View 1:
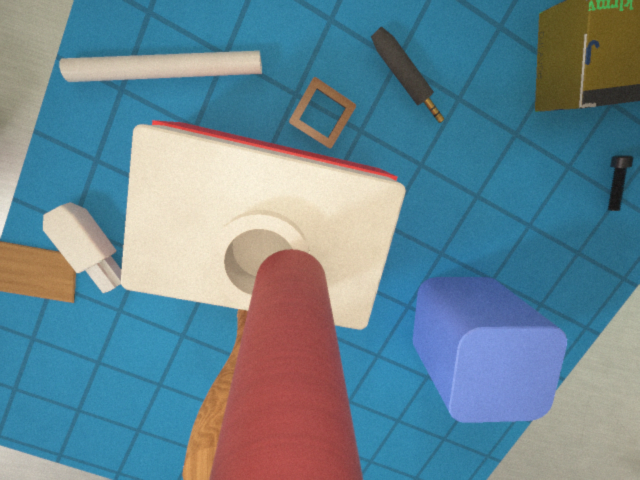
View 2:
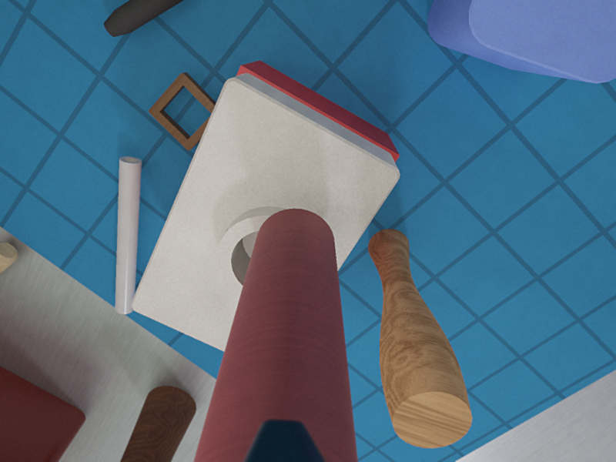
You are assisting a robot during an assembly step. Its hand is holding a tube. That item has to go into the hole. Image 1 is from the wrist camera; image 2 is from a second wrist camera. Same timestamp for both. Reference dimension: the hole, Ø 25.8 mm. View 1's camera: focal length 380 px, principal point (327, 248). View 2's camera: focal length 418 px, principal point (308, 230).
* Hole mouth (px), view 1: (260, 263)
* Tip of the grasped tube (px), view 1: (291, 282)
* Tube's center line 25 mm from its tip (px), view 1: (290, 317)
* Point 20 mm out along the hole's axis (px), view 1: (254, 284)
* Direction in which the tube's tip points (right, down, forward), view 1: [-0.08, -0.34, 0.94]
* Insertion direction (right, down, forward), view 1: [-0.07, -0.29, 0.95]
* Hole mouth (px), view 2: (268, 264)
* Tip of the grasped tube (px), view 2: (295, 244)
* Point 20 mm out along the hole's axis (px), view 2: (258, 297)
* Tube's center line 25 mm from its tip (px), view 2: (292, 286)
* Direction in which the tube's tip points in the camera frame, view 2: [0.01, -0.42, 0.91]
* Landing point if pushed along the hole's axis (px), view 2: (296, 242)
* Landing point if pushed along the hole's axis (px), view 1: (291, 279)

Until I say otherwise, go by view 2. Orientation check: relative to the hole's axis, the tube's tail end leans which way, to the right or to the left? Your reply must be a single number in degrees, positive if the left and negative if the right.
-3

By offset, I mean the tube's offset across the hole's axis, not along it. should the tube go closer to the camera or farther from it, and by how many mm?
farther from the camera, 11 mm

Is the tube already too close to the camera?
Yes

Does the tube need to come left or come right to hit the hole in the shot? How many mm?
Left, 7 mm

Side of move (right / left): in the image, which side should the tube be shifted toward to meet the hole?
Left

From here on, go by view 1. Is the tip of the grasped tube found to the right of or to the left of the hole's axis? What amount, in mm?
Right, 12 mm

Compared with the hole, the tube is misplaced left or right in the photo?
Right
